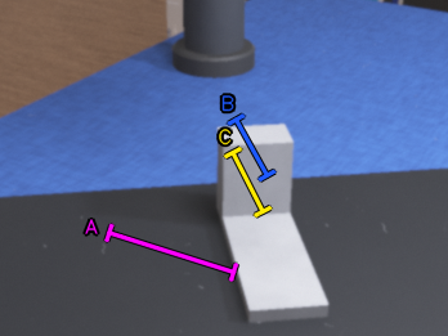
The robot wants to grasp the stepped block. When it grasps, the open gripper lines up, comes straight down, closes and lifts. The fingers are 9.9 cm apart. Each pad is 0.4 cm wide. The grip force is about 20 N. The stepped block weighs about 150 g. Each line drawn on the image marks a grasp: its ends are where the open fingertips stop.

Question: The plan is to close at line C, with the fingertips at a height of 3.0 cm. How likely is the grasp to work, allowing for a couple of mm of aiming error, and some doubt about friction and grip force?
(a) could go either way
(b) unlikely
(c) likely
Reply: c
